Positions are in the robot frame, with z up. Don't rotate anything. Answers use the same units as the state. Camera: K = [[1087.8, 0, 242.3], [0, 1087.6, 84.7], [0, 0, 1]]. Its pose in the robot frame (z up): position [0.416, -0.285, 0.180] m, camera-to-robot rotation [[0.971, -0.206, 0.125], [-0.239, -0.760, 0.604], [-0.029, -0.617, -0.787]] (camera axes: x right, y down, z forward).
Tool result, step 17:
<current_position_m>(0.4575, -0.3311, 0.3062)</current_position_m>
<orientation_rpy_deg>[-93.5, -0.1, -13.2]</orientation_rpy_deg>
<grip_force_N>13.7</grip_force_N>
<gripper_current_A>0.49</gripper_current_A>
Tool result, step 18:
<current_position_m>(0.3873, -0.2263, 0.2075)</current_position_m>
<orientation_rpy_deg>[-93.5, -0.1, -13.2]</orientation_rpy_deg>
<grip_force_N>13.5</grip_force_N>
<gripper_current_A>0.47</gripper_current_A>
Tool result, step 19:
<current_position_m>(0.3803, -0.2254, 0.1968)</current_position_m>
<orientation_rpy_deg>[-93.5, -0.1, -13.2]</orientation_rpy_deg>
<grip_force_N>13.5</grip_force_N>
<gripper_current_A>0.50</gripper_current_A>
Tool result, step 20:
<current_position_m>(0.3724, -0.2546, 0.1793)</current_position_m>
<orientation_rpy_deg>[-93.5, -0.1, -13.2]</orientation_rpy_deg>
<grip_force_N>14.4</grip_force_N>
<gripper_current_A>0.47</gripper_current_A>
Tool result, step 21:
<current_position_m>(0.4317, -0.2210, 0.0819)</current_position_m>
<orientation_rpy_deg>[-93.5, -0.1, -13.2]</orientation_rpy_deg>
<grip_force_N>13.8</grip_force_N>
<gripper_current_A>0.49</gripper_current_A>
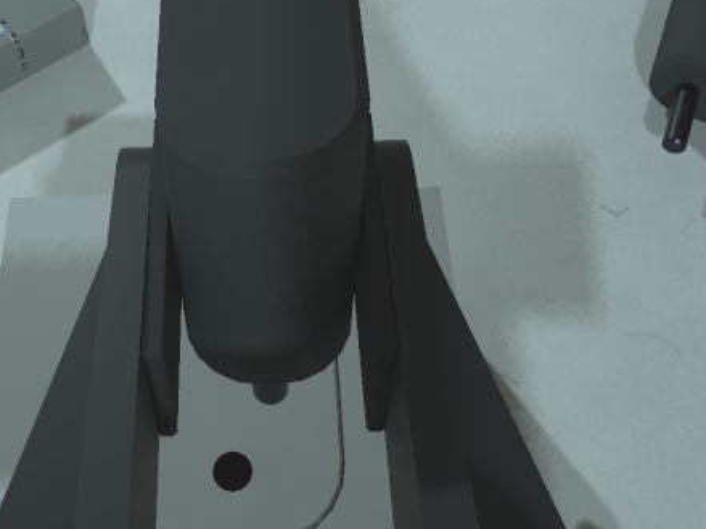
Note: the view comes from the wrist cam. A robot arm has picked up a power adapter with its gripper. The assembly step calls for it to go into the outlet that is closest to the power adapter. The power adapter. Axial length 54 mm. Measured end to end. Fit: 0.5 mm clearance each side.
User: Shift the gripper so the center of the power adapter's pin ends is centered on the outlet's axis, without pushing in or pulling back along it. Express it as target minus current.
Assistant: (-0.0058, -0.0007, 0.0000)

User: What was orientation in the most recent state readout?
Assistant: [-93.5, -0.1, -13.2]
